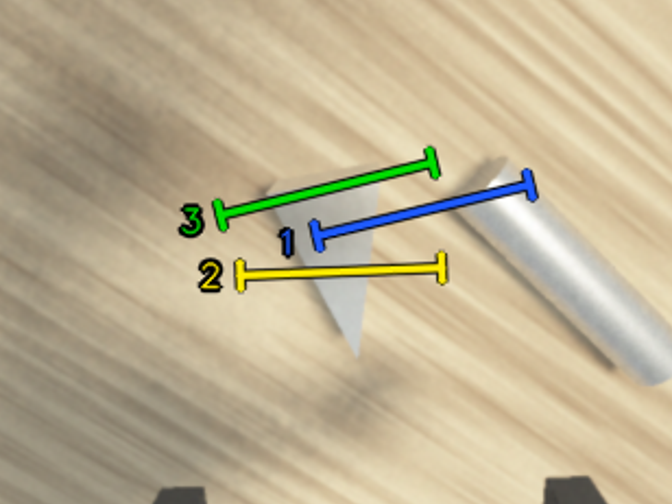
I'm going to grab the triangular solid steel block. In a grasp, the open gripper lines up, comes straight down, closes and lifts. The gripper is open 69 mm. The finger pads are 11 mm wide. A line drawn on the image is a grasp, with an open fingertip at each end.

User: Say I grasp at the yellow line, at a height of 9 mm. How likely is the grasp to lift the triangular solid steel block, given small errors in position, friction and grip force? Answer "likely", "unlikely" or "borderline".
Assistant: likely
